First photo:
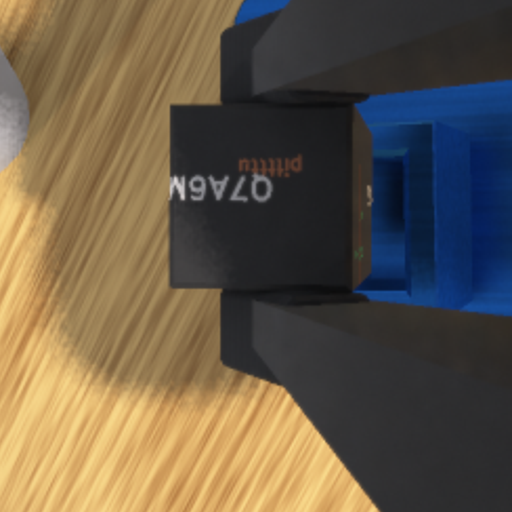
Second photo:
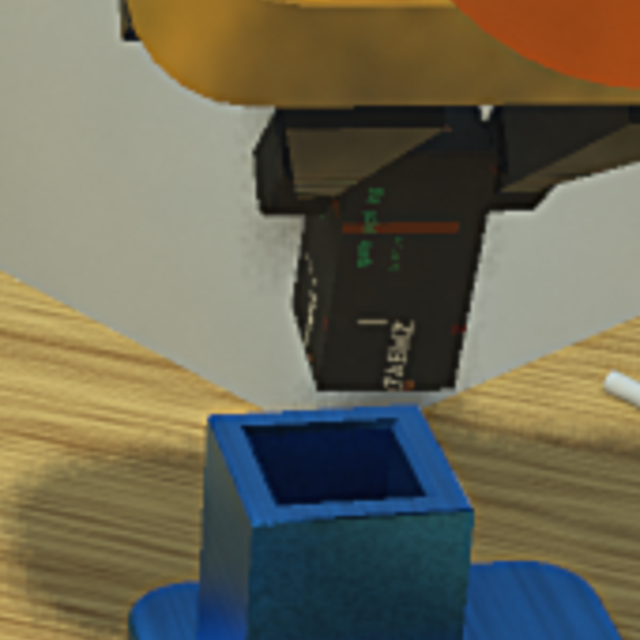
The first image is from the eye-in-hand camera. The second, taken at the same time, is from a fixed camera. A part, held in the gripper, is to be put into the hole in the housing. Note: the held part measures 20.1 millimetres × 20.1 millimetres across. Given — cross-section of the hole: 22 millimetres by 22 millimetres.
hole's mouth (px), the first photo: (337, 224)
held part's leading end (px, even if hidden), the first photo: (304, 203)
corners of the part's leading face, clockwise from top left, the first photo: (242, 140), (367, 139), (367, 267), (242, 265)
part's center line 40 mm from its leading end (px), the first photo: (259, 196)
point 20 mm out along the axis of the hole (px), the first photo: (300, 229)
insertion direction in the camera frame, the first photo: [0.35, -0.02, 0.94]
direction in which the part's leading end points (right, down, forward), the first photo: [0.17, 0.01, 0.98]
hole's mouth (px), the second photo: (338, 460)
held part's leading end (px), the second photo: (371, 350)
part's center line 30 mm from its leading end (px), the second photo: (401, 177)
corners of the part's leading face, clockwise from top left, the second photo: (296, 312), (420, 311), (448, 390), (320, 392)
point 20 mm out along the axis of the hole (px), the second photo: (347, 338)
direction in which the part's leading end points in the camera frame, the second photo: [-0.15, 0.73, 0.67]
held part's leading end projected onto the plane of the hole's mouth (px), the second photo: (363, 458)
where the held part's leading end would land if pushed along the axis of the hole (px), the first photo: (336, 201)
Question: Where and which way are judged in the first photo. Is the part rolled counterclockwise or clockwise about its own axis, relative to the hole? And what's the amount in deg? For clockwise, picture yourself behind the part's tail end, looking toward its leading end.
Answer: clockwise, 1.2 deg
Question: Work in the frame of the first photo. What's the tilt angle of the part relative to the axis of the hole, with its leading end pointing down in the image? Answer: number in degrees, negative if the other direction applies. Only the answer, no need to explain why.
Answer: 0.9
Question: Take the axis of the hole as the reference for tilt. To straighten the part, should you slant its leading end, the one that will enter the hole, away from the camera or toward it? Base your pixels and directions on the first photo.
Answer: toward
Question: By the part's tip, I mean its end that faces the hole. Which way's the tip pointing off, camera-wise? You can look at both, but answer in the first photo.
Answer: Away from the camera.
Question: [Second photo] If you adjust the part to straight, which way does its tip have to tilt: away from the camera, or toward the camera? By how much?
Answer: Toward the camera, 9.9 degrees
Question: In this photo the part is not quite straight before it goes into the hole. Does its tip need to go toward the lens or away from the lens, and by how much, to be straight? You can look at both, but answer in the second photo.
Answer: Toward the lens, 9.9°
